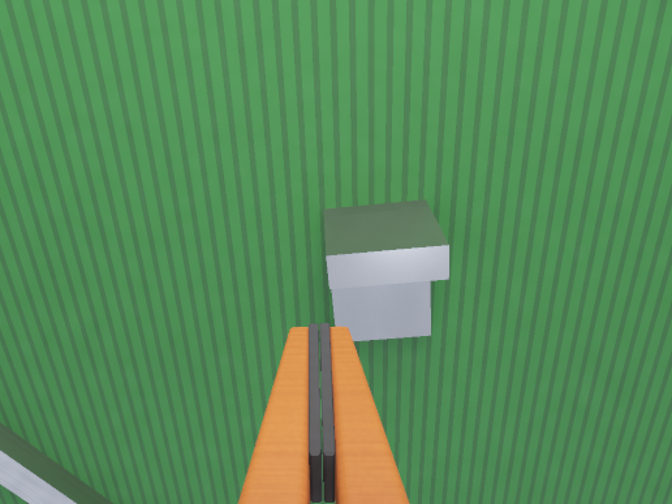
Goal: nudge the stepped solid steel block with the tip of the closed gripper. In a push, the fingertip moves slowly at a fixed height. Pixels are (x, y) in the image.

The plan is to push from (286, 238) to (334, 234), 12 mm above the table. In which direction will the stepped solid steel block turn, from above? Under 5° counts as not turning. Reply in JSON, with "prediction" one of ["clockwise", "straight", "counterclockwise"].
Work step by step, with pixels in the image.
In the image, it goes mostly right.
The center of mass is at (380, 262). Projected to the push's height, it's at (379, 258).
The push's line passes above the center of mass.
Pushing right, above the center of mass, turns it clockwise.
Answer: {"prediction": "clockwise"}
